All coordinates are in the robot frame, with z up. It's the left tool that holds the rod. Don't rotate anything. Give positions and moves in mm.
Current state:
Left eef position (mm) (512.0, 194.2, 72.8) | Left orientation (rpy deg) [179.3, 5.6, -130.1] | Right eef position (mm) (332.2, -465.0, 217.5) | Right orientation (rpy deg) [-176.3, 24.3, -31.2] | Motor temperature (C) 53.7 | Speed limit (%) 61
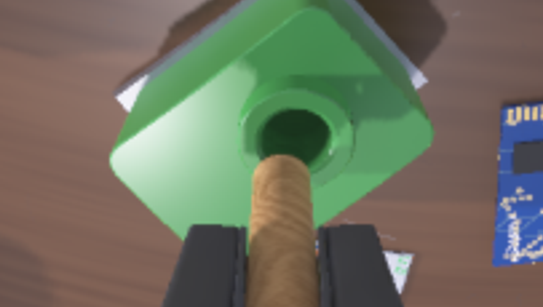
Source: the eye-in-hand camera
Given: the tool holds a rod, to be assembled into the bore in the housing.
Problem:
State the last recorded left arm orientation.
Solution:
[179.3, 5.6, -130.1]

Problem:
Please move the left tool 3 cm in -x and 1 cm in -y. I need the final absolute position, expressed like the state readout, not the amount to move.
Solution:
(482.0, 184.2, 72.8)
